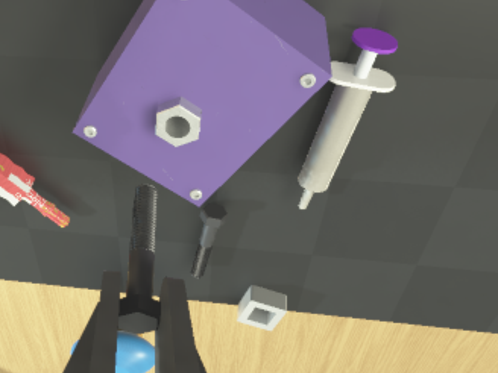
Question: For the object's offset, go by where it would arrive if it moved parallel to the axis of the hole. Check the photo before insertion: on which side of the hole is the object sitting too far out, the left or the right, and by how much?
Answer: The left, 5.4 mm
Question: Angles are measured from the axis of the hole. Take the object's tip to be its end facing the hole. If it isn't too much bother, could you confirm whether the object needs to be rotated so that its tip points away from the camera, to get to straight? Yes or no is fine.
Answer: Yes
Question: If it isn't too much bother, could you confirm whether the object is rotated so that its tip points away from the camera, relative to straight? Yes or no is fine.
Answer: No
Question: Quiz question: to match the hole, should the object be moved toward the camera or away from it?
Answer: Toward it
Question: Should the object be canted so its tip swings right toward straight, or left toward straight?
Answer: Right
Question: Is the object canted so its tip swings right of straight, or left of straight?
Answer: Left
